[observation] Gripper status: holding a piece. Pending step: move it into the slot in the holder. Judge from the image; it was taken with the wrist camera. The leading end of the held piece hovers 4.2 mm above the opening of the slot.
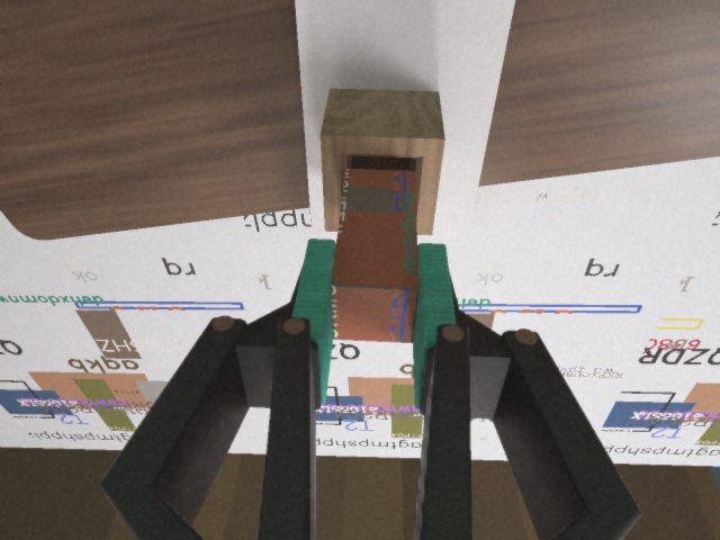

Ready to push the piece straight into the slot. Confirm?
Yes. It's lined up and straight, so slide it straight in.

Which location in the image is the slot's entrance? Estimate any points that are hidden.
(380, 189)

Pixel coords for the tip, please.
(379, 197)

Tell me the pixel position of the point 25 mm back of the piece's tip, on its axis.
(376, 248)

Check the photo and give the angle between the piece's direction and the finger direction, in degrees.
4

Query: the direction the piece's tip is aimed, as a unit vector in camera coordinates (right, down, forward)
[0.05, -0.69, 0.72]

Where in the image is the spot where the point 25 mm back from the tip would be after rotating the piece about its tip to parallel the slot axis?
(377, 248)

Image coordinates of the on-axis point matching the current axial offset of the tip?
(380, 196)

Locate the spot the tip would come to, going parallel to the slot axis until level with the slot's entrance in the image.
(379, 189)

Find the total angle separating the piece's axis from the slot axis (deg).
0
